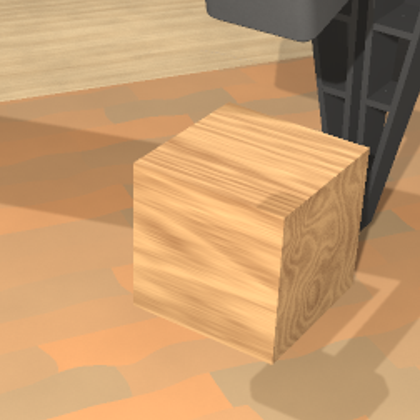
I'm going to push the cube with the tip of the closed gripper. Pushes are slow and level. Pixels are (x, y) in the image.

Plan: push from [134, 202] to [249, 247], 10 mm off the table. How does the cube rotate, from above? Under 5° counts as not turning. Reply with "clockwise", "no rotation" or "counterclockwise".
clockwise
